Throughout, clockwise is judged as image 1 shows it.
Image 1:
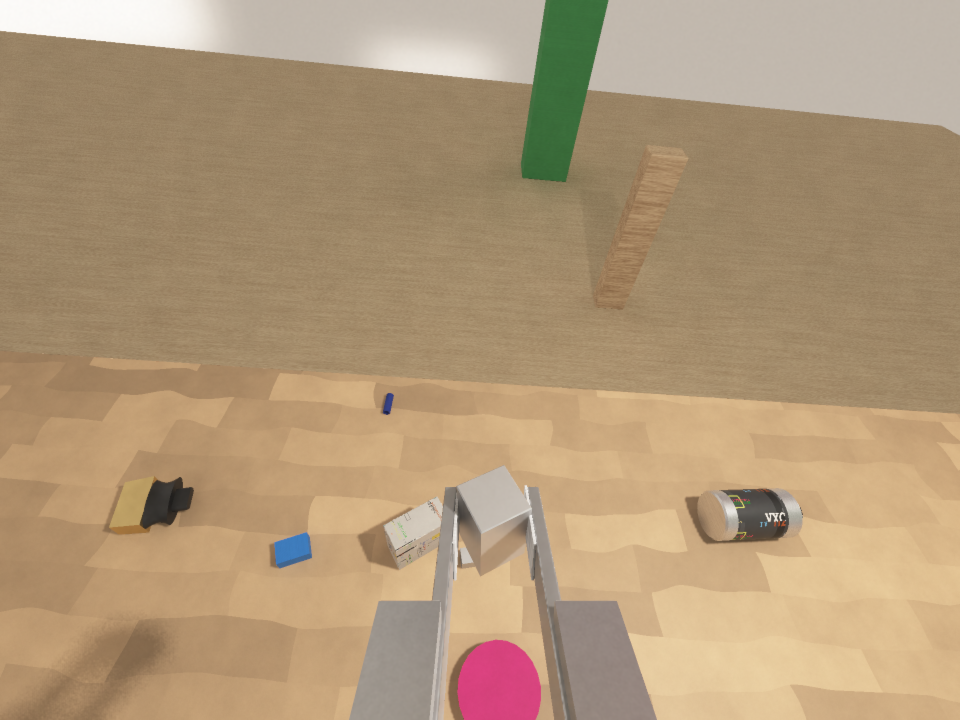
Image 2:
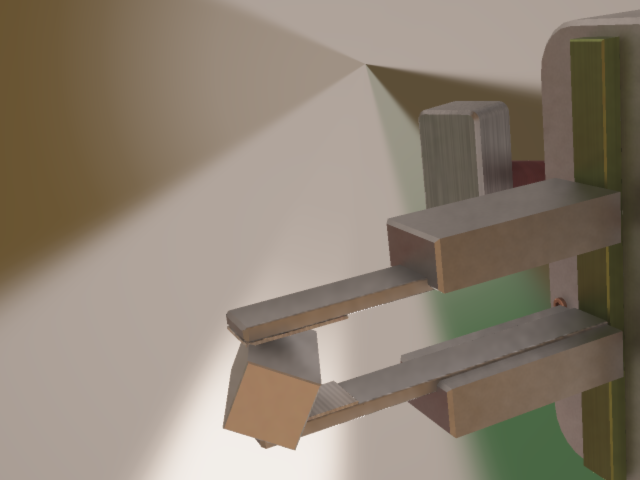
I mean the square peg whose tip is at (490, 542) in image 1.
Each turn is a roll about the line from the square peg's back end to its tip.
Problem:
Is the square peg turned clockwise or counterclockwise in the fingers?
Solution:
Counterclockwise
